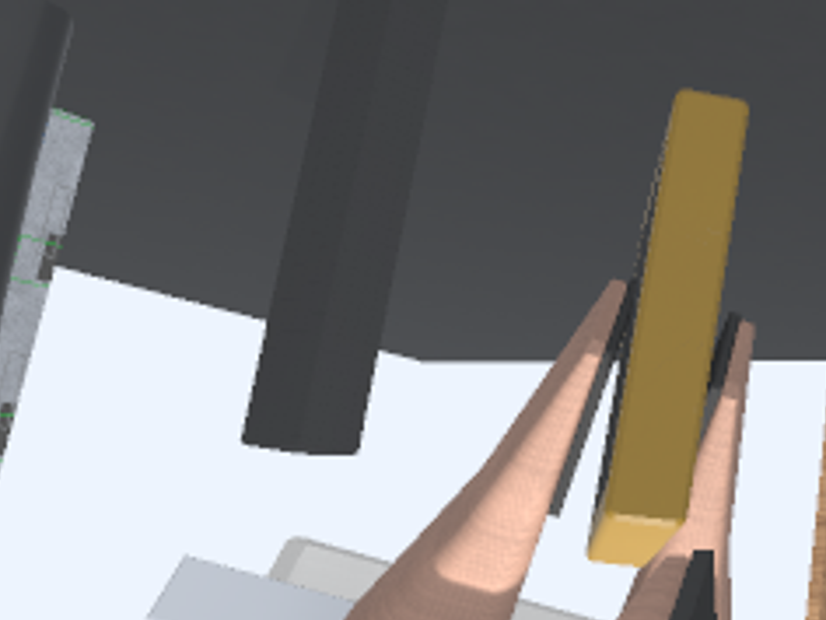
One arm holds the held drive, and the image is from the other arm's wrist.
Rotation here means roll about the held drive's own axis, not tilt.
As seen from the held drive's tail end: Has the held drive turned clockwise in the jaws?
Yes
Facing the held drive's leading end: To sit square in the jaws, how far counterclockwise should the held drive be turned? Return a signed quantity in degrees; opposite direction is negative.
-9
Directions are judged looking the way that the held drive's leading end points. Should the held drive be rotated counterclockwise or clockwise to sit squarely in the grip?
Counterclockwise
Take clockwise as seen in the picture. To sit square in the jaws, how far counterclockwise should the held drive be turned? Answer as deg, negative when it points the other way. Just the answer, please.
-9
